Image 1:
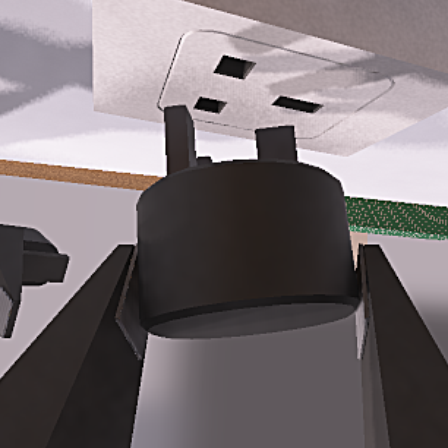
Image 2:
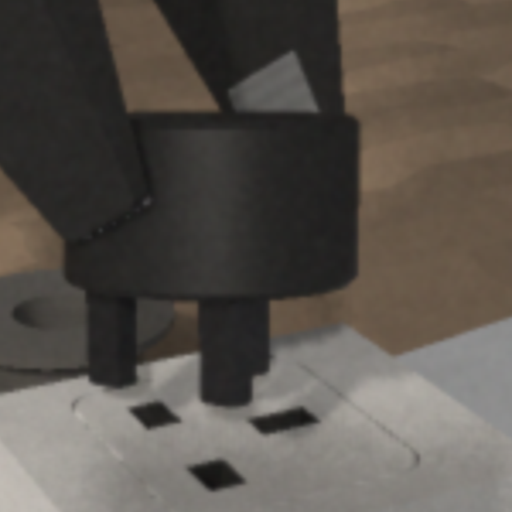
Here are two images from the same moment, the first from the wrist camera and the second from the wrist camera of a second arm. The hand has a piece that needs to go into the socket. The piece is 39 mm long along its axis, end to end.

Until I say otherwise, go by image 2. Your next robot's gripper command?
Swing the piece's back end 14 degrees toward the viewer, pivoting on its leading end. Turn it 23 degrees clockwise, as seen from its back end. Shift the piece 4.5 mm to the right and 2.2 mm away from the viewer. Then guide it straight in.
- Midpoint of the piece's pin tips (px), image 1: (238, 134)
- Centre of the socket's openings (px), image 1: (264, 98)
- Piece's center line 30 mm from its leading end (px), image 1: (251, 275)
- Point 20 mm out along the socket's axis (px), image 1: (257, 190)
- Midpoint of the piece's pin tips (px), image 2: (210, 384)
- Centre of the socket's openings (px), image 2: (240, 430)
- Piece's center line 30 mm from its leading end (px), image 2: (208, 180)
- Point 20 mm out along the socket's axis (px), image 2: (240, 309)
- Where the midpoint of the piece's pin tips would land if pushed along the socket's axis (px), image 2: (210, 437)
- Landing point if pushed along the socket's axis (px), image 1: (242, 93)
